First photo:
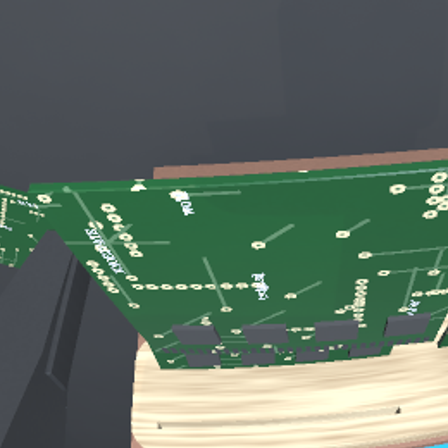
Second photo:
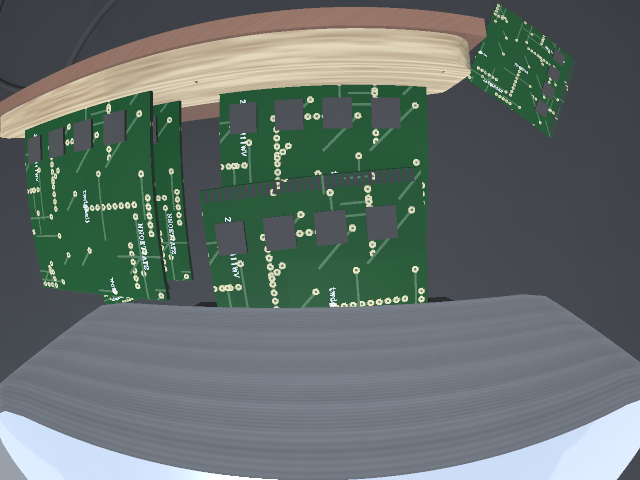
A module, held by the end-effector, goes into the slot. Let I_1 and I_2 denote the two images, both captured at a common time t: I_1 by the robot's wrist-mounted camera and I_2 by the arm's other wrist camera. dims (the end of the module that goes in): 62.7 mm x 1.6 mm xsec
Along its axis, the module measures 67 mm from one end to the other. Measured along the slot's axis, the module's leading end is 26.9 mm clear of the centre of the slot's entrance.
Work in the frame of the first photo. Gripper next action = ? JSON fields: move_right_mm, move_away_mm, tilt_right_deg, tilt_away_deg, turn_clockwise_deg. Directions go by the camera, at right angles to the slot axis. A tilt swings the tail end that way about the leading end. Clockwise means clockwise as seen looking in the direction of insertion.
{"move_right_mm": -2.4, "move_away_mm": -10.3, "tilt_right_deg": 5, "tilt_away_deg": 5, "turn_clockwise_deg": -4}
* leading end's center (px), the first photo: [293, 349]
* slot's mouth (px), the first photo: [279, 422]
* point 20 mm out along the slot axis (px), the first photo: [280, 400]
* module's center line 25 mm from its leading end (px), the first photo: [285, 308]
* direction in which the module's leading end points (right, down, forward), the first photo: [0.14, 0.69, 0.71]
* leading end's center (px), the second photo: [308, 176]
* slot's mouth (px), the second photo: [316, 69]
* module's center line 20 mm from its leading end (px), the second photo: [316, 248]
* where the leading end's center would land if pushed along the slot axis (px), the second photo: [306, 80]
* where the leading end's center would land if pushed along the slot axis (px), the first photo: [290, 386]
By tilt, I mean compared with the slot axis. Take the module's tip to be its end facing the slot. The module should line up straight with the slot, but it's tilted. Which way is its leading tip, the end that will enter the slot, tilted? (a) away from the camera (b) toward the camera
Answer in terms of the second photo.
a
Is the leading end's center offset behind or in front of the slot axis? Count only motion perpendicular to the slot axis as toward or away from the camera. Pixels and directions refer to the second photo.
behind
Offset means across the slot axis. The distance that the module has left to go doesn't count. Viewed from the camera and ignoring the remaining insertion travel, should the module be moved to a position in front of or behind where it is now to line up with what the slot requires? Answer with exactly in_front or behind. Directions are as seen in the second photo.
in_front
